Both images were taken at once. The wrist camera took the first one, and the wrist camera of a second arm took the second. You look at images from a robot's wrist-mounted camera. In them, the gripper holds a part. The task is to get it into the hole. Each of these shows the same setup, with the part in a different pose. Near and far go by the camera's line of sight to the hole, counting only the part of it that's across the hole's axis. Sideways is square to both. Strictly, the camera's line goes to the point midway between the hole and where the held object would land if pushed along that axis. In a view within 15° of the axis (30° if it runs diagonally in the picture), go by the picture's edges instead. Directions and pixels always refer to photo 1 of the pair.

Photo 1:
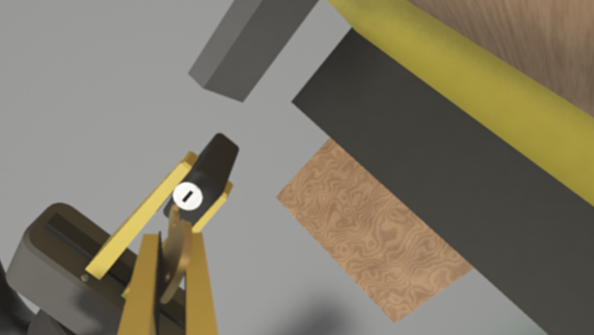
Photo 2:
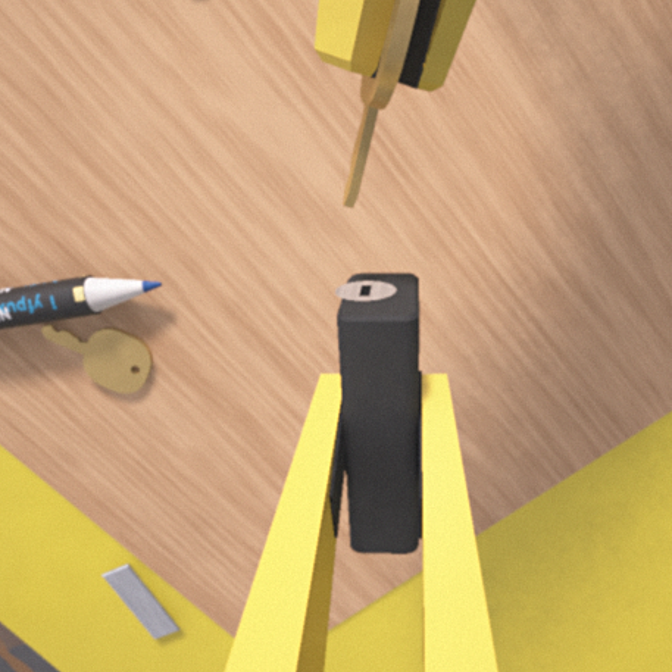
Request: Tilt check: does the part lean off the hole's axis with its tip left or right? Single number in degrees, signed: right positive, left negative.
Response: -16

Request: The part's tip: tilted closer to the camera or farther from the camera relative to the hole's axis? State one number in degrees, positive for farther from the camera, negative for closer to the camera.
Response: -3

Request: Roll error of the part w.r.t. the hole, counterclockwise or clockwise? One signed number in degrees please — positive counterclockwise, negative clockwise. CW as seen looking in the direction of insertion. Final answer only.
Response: 11

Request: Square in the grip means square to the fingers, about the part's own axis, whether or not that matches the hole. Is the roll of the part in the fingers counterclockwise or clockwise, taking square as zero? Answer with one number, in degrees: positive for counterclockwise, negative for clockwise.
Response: -26
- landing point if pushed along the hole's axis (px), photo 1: (184, 190)

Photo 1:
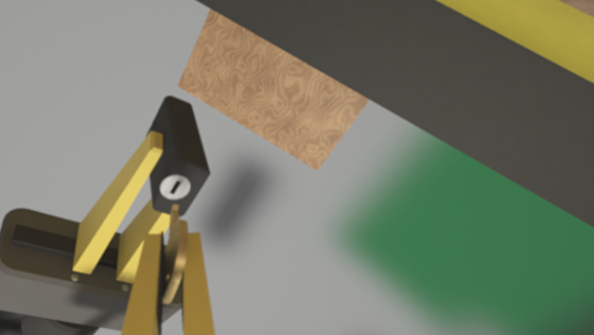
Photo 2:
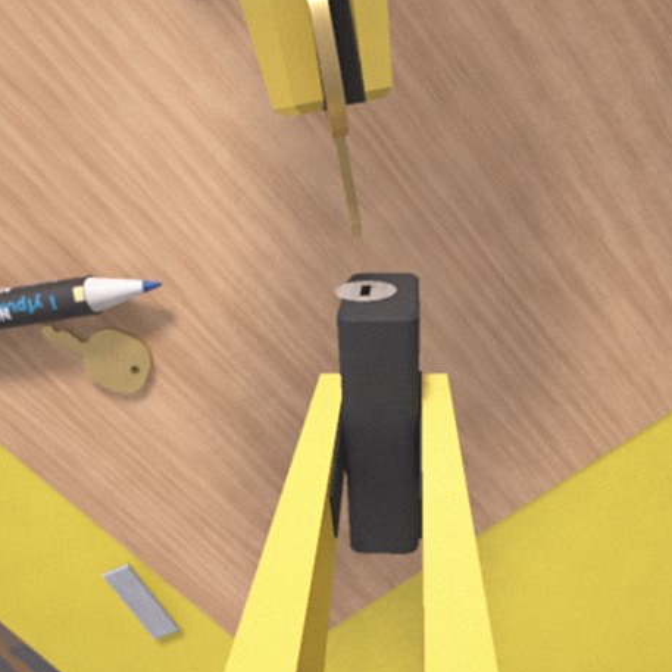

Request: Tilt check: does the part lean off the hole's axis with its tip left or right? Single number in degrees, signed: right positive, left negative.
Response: 6

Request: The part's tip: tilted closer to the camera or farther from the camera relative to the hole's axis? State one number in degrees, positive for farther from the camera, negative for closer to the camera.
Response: 6

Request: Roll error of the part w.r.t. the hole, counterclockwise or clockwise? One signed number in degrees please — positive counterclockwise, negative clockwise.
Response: 10

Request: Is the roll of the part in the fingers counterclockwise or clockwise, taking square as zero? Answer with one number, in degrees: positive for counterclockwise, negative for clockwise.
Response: -19
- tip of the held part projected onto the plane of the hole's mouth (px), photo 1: (171, 188)

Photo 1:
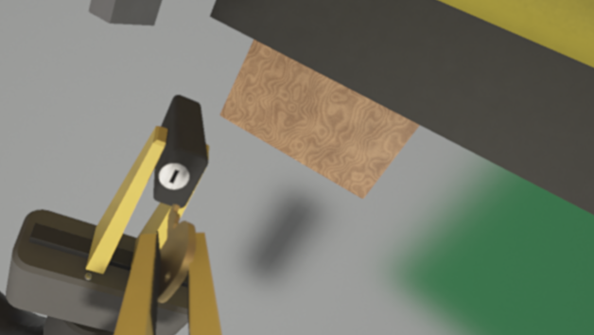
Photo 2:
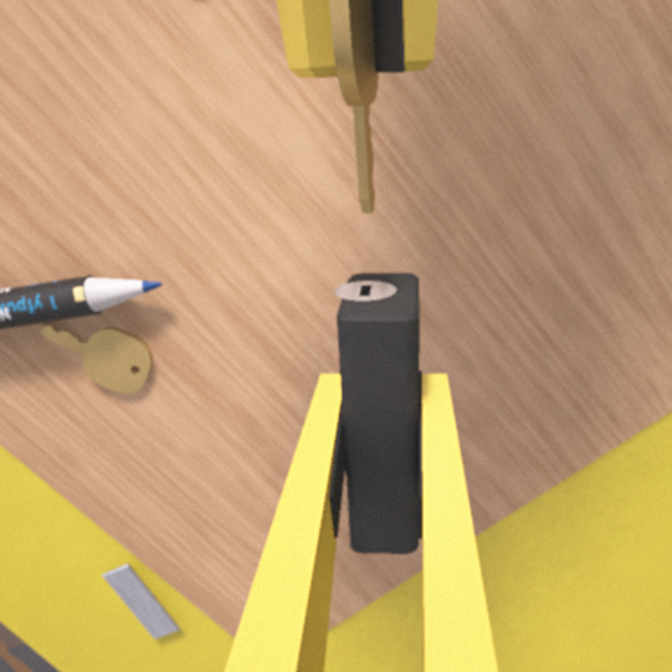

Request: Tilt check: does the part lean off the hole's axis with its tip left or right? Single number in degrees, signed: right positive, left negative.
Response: 1

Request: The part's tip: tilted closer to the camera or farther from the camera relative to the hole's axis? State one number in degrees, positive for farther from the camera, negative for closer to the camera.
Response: 1

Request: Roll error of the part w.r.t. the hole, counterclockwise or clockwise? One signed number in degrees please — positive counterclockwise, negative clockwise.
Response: -6

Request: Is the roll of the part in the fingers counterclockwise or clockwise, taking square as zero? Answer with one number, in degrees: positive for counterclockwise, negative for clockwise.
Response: -32
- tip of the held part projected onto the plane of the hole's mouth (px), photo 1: (173, 183)

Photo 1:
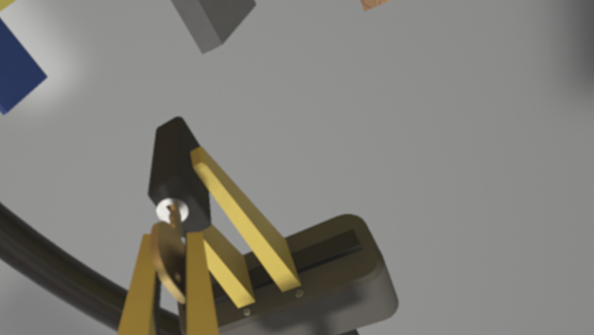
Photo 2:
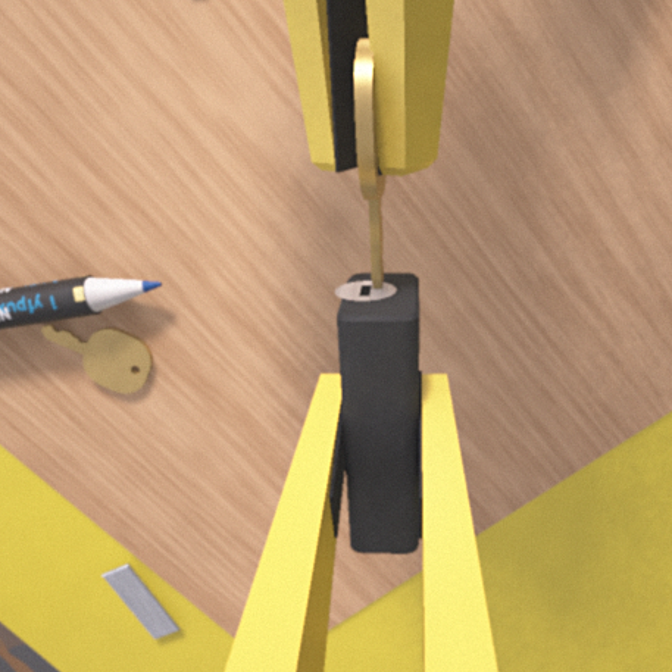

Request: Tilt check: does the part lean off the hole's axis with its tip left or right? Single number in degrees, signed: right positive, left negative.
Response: 0

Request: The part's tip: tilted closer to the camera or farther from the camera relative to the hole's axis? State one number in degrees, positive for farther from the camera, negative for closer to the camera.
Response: -1

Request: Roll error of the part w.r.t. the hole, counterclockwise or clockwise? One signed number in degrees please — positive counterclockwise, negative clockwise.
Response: -3

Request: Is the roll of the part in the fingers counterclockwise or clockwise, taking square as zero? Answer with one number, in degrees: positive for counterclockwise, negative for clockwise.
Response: 26
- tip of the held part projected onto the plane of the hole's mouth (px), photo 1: (175, 205)

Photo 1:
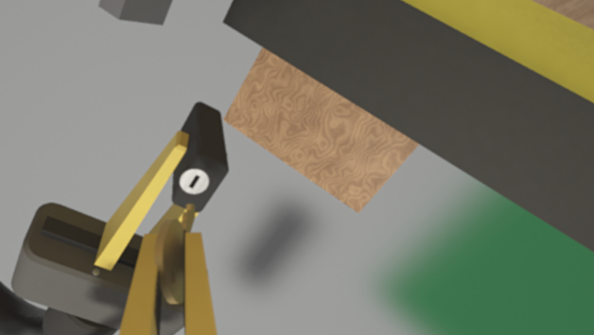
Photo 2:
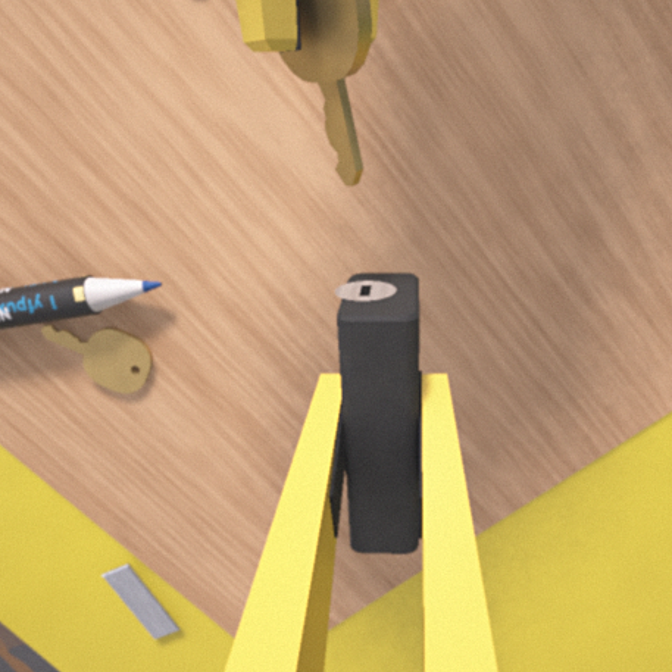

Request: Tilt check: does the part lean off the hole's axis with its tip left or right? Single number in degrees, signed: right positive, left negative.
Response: 11

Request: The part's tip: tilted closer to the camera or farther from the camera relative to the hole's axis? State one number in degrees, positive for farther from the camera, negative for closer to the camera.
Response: 0

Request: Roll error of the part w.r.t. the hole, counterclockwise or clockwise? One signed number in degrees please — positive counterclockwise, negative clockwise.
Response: 43

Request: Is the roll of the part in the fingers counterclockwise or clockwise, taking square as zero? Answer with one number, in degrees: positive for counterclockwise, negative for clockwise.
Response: 13
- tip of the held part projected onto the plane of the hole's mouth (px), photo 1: (191, 177)
